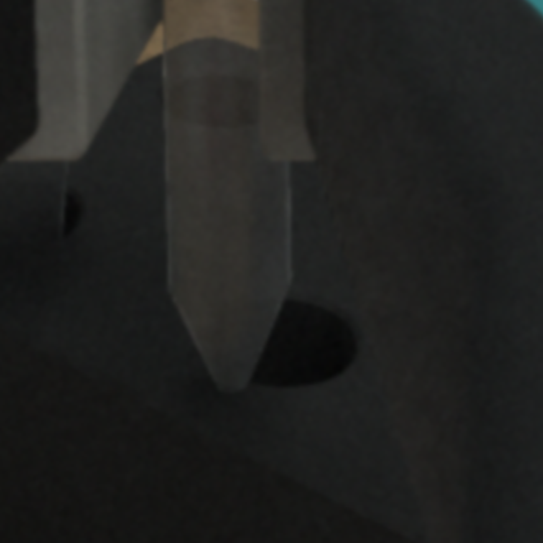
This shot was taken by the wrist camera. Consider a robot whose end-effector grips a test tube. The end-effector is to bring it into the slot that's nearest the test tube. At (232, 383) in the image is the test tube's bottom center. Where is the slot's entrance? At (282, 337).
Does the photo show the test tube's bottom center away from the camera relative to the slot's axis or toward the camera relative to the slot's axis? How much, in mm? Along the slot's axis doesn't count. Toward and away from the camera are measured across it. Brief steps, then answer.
Bottom at (232, 383), slot at (282, 337)
Gap along the axis ≈ 0.3 mm
Pushed straight in, it lands at (232, 387)
Its miss has a component of 53.4 px toward the camera
Scale that way ≈ 7.32 px/mm
Offset = 53.4 / 7.32 = 7.3 mm
So: Toward, 7.3 mm
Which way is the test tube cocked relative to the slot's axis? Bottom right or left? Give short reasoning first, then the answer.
Bottom at (232, 383)
30 mm back along its center line: (225, 25)
If it were straight, that would be at (267, 36)
The difference has a component of 43.9 px left
At about 12.9 px/mm, that's 43.9 / 12.9 = 3.4 mm
Its upper end leans asin(3.4 / 30) = 7° that way, so its bottom points right
So: Right
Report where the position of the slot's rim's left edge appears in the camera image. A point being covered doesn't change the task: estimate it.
(207, 332)
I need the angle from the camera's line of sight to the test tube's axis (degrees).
60°
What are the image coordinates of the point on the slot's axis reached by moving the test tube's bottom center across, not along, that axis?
(283, 333)
